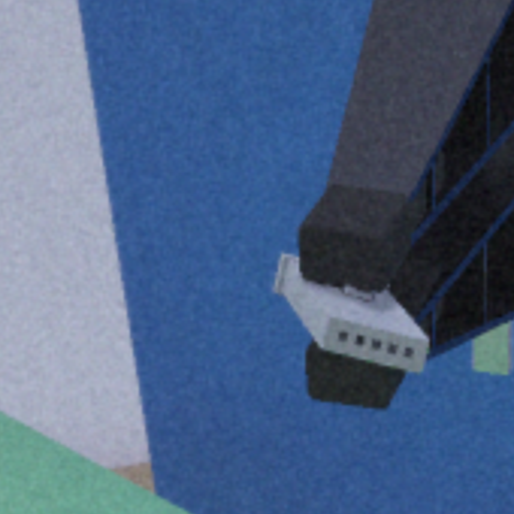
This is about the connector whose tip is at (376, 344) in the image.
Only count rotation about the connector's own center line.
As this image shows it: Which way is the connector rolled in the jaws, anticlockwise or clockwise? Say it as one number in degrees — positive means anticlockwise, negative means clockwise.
-19.0
